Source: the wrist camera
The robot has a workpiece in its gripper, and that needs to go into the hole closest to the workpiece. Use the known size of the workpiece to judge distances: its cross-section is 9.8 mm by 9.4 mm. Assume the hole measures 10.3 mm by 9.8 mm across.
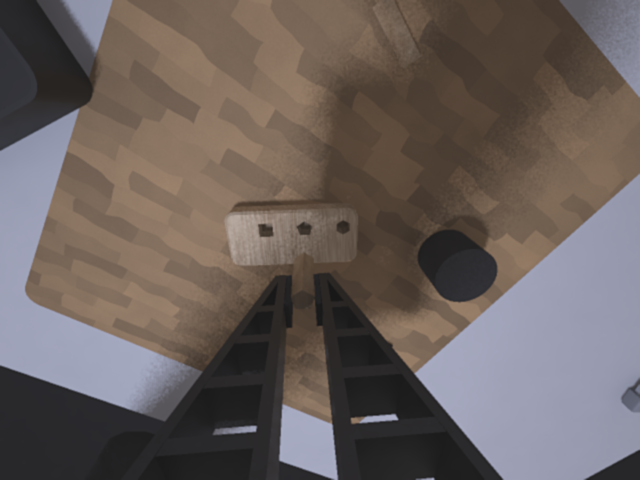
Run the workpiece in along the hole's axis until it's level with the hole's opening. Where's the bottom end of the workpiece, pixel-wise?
(305, 229)
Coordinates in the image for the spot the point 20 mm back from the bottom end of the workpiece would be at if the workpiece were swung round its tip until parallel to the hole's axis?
(303, 283)
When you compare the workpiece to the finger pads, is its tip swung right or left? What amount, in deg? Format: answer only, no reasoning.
2° right
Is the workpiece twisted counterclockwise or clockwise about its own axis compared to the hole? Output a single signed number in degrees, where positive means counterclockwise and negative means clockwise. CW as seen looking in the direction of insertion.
0
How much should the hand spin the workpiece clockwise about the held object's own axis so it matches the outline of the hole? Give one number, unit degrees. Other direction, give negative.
0
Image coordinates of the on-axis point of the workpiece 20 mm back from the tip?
(303, 283)
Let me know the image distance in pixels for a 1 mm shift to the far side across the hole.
1.4
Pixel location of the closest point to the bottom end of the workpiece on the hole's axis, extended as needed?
(302, 260)
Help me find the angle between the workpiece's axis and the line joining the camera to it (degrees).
29
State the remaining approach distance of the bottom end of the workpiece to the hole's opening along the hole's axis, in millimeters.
42.4 mm
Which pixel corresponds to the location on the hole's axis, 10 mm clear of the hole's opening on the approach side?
(304, 235)
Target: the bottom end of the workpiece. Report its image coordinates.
(304, 261)
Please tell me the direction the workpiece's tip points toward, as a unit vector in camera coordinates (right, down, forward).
[-0.03, -0.41, 0.91]
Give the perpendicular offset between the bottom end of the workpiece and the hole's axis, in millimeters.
0.8
